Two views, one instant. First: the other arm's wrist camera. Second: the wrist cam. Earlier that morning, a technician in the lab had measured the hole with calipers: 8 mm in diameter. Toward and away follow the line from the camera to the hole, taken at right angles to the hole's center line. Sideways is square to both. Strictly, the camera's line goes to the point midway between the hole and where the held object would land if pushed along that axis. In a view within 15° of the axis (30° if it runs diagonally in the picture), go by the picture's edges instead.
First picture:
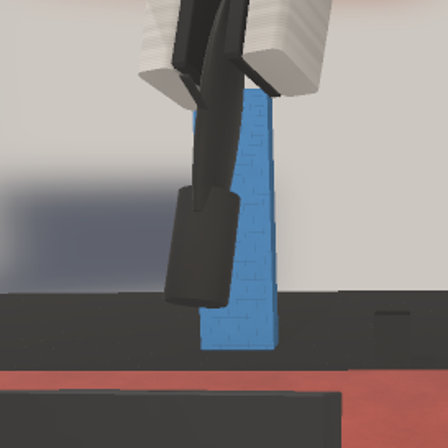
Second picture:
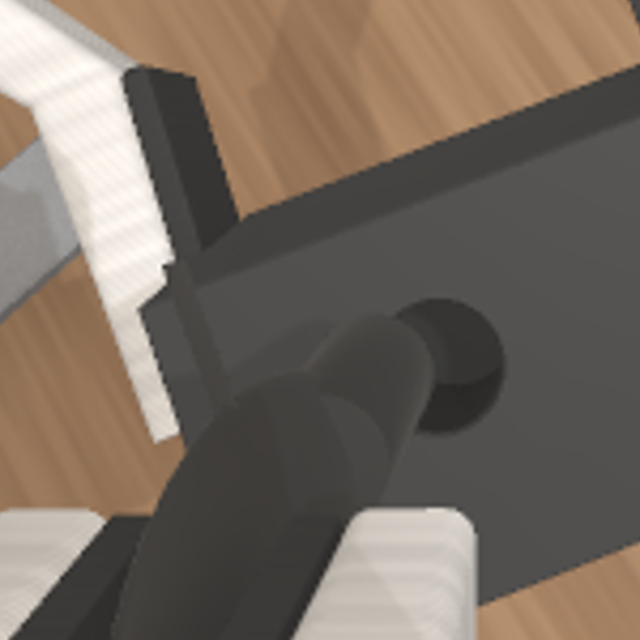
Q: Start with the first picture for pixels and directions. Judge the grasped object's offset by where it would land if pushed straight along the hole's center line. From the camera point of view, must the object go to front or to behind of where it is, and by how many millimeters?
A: To behind, 3.4 mm

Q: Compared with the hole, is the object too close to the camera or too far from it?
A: Too close

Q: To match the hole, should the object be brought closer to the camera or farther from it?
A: Farther

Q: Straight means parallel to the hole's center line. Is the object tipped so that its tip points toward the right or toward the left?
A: Its tip points toward the left.

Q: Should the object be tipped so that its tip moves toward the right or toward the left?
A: Its tip should move toward the right.
